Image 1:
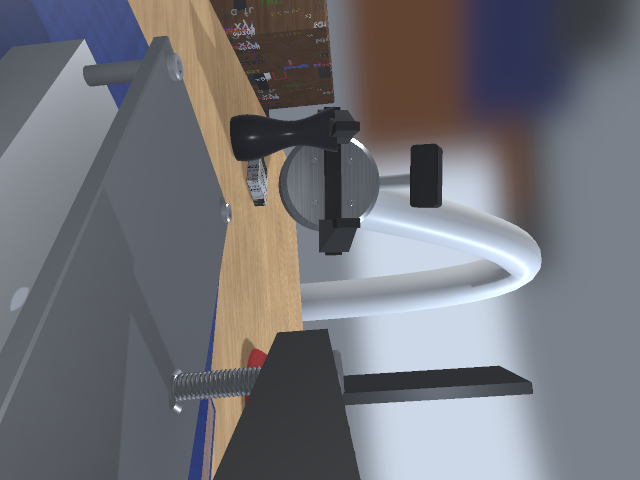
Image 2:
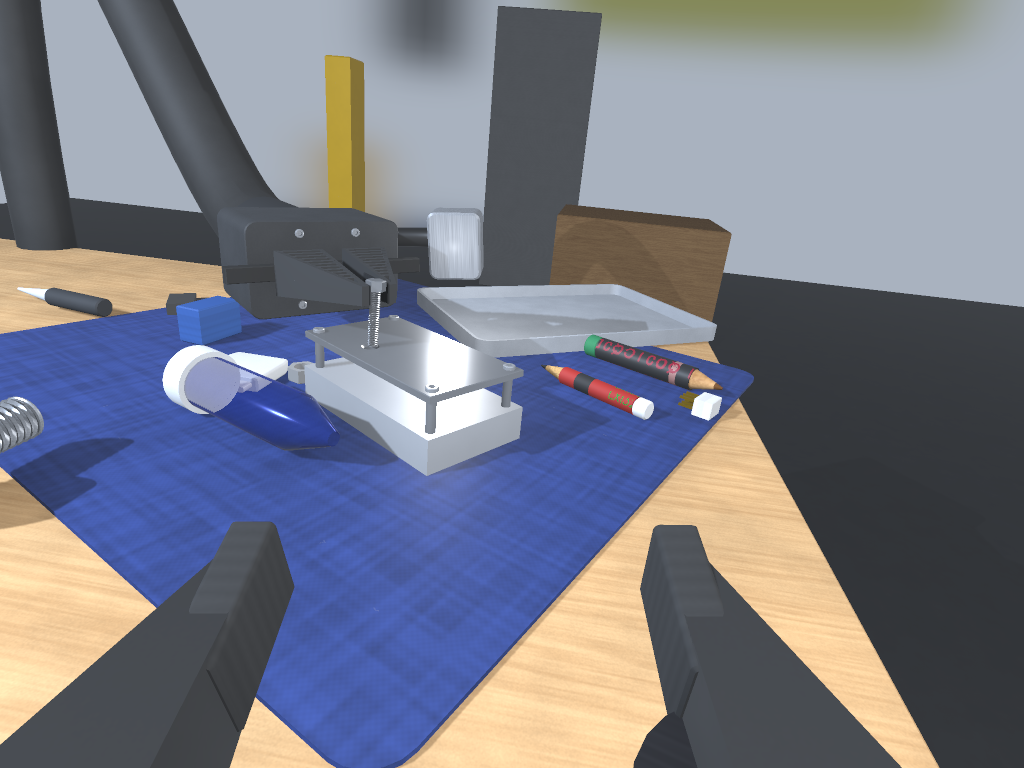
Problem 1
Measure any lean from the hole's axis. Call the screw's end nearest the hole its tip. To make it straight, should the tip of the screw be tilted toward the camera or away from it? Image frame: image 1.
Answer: The tip should be tilted 3° toward the camera.
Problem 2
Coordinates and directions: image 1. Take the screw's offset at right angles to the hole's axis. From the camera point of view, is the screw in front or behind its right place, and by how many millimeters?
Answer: In front, 1.0 mm
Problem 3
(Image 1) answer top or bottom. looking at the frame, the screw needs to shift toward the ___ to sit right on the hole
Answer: bottom
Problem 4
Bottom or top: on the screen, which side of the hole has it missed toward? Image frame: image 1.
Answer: top
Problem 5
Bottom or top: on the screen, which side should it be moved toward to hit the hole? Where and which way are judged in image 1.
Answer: bottom
